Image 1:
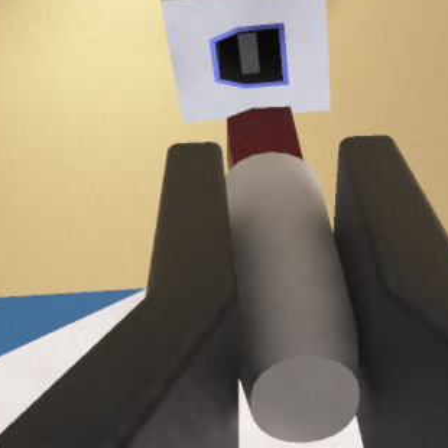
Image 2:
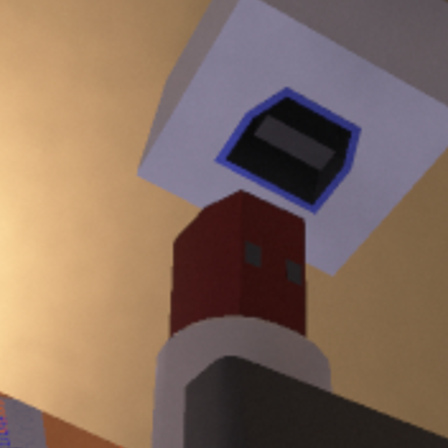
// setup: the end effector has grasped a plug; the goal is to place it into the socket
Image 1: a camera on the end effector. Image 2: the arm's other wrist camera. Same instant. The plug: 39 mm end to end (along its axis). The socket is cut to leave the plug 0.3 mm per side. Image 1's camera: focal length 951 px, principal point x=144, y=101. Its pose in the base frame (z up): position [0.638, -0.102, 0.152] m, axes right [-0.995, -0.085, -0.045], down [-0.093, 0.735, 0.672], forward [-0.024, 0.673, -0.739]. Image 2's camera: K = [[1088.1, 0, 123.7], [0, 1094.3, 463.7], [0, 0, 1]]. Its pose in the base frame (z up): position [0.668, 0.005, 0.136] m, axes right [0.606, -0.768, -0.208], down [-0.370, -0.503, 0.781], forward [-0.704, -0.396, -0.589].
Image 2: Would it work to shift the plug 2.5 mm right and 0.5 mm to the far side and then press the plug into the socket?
Not yet. Tilt the plug's back end 9° left and 8° to the near side, pivoting on its tip. Roll it 6° counterclockwise, as seen from its back end. Then make that move, and slide it straight in.
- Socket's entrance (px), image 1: x=249, y=57
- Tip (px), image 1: x=257, y=135
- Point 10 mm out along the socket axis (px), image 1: x=252, y=112
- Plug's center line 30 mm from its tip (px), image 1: x=290, y=318
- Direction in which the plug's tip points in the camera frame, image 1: [0.01, -0.51, 0.86]
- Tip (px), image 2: x=244, y=229
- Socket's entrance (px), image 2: x=293, y=149
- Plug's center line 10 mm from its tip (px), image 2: x=243, y=339
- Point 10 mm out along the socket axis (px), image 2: x=278, y=230
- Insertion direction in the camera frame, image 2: [0.21, -0.78, 0.59]
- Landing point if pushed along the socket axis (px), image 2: x=264, y=138
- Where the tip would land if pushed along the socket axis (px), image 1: x=253, y=72

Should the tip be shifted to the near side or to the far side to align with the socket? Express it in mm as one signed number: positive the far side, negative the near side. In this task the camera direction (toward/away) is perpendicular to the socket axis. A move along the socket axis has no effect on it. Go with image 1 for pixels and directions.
-2.5

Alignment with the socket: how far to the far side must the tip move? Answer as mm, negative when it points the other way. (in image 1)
-2.5

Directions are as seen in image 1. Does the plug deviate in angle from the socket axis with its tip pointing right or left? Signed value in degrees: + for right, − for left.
-4

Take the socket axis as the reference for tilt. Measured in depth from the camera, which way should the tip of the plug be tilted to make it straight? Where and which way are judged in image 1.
Toward the camera

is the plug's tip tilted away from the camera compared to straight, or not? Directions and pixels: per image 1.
yes
